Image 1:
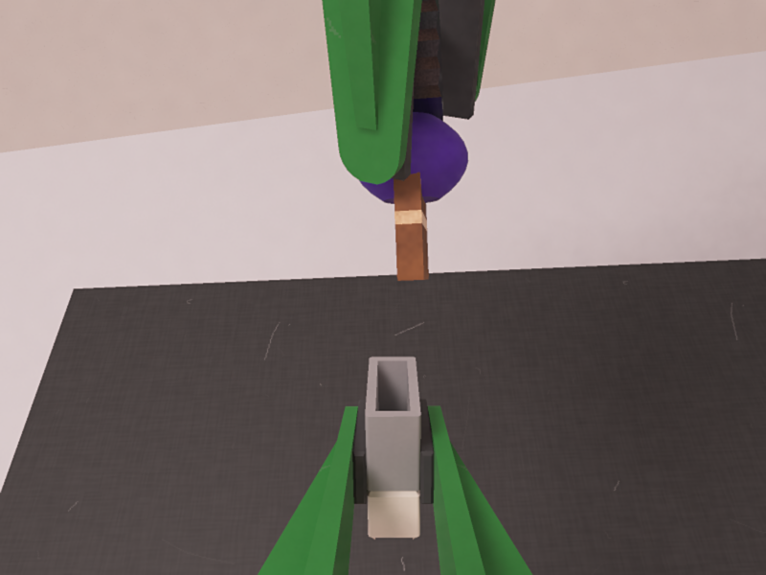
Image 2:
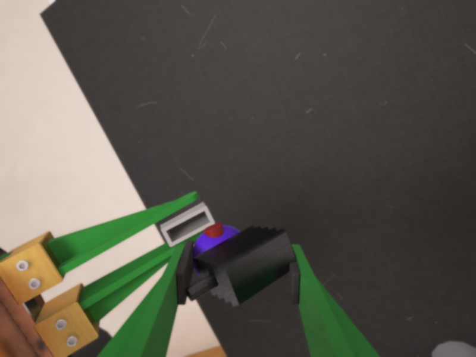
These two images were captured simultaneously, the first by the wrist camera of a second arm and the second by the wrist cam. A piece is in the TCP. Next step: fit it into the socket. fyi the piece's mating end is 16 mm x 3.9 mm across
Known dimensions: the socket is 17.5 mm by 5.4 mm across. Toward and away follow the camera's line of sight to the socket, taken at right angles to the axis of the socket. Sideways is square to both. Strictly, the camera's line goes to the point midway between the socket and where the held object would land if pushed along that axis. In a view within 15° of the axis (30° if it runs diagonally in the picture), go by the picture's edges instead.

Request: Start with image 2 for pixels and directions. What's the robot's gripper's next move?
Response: Swing the piece's back end 18° to the left and 3° further from the camera, pivoting on its tip. Twist it 6° anticlockwise, as seen from its back end. Move the piece 4 mm nearer to the camera. Then guide it straight in.

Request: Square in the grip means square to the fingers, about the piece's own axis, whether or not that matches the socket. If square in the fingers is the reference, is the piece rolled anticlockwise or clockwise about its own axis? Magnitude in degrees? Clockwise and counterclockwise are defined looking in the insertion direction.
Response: Anticlockwise, 23°
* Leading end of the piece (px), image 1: [414, 279]
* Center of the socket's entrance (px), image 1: [392, 383]
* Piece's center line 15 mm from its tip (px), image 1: [410, 185]
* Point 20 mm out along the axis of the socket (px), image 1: [391, 271]
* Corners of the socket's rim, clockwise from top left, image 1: [377, 360], [407, 360], [410, 411], [375, 411]
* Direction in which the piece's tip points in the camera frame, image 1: [0.04, 1.00, 0.00]
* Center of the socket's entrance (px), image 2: [188, 226]
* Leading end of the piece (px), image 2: [197, 247]
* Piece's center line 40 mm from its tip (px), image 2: [256, 264]
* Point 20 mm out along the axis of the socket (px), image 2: [194, 240]
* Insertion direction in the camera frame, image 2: [-0.24, -0.11, 0.97]
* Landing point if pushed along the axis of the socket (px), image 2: [192, 234]
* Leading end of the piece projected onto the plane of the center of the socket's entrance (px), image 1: [414, 383]
